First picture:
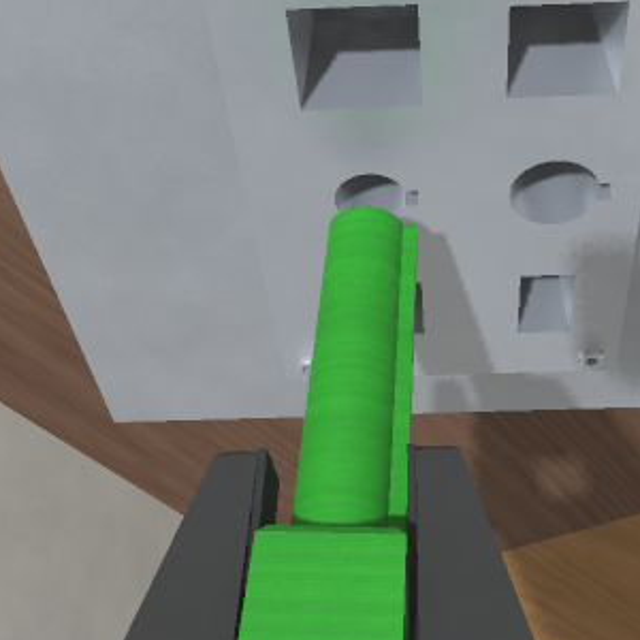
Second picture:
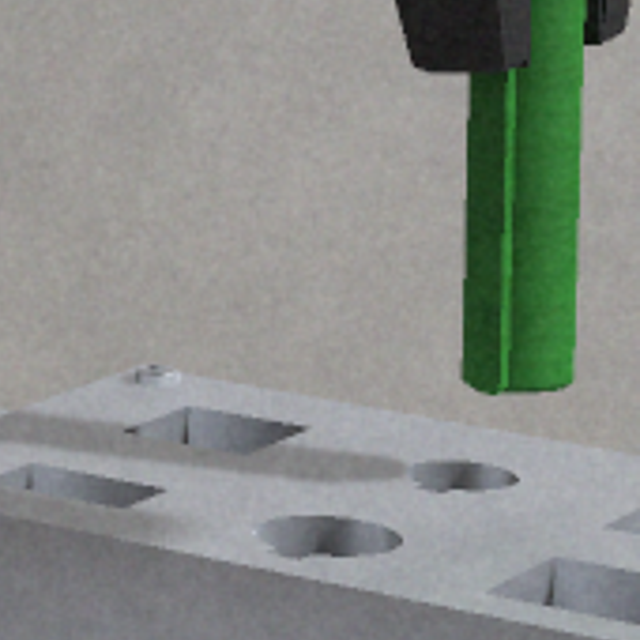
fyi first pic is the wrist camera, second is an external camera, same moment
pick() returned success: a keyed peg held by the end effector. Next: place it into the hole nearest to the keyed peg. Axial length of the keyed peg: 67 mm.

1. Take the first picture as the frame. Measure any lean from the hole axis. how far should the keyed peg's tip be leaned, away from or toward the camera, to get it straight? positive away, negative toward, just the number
+5°

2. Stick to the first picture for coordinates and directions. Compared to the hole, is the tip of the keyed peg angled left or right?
Right.

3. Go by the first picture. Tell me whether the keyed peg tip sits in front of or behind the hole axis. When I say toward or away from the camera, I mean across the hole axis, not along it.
In front

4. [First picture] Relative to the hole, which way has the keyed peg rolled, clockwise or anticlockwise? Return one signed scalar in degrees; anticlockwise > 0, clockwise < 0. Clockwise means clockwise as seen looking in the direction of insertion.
0

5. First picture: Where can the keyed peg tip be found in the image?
[367, 227]

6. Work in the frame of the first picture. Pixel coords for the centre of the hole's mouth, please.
[370, 200]

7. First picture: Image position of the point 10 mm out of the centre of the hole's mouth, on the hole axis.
[369, 245]

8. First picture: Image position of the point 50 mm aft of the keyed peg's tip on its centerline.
[335, 585]

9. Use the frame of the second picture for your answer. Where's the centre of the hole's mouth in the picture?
[460, 475]

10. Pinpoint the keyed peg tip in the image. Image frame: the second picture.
[517, 385]

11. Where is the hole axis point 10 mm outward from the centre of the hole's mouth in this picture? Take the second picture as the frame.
[468, 388]

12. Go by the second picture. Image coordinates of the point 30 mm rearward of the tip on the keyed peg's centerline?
[524, 110]

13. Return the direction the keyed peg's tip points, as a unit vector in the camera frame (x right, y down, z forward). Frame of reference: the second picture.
[0.03, 0.98, 0.20]

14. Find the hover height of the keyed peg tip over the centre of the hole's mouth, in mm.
11.3 mm

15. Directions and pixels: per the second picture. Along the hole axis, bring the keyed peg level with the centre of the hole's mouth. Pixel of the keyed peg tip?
[509, 485]

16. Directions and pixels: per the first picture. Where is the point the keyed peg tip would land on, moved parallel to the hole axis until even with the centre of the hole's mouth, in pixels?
[369, 175]

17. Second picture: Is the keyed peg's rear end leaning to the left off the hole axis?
Yes

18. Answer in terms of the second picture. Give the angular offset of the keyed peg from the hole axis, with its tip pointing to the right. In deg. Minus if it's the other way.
3
